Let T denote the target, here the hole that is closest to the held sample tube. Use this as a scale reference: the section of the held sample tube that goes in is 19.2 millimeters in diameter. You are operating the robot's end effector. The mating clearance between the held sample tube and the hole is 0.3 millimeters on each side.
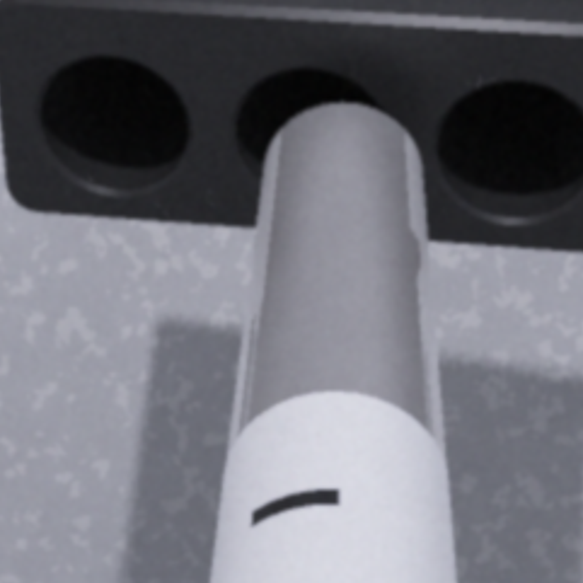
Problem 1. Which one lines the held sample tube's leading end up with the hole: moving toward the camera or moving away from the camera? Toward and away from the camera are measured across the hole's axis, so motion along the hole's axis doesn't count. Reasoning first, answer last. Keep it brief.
Tip at (343, 171), hole at (311, 140)
Gap along the axis ≈ 9.1 mm
Pushed straight in, it lands at (350, 134)
Its miss has a component of 14.7 px toward the camera
Scale that way ≈ 6.77 px/mm
Offset = 14.7 / 6.77 = 2.2 mm
=> away
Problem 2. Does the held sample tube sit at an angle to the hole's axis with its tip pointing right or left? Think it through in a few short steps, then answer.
Tip at (343, 171)
50 mm back along its center line: (337, 419)
If it were straight, that would be at (285, 447)
The difference has a component of 43.5 px right
At about 10.86 px/mm, that's 43.5 / 10.86 = 4.0 mm
Its rear end leans asin(4.0 / 50) = 5° that way, so its tip points left
=> left
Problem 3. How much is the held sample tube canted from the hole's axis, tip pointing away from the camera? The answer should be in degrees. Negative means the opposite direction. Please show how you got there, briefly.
If it were straight, the held sample tube would be seen about 32° from end-on
It's seen about 27° from end-on
Its rear end leans 32 - 27 = 5° toward the camera, so its tip points away from the camera
=> +5
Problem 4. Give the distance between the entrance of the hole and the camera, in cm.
19.5 cm
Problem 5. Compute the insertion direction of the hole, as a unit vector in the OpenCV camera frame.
[0.13, -0.44, 0.89]
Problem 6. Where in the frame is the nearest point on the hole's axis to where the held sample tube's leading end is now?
(301, 177)
